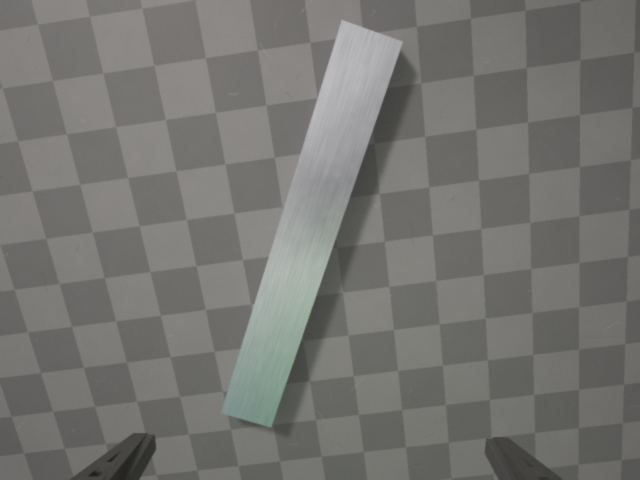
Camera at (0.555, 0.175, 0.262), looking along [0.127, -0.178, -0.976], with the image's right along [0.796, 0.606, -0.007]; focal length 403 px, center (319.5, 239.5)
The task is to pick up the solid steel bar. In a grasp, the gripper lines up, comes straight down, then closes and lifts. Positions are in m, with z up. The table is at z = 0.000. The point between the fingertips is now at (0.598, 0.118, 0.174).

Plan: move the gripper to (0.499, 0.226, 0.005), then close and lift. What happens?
A finger catches its edge, and pushes it aside.

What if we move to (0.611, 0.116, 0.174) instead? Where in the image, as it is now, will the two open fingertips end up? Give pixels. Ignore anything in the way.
(195, 473) and (516, 477)

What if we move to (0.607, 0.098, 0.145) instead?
(184, 435) and (431, 438)
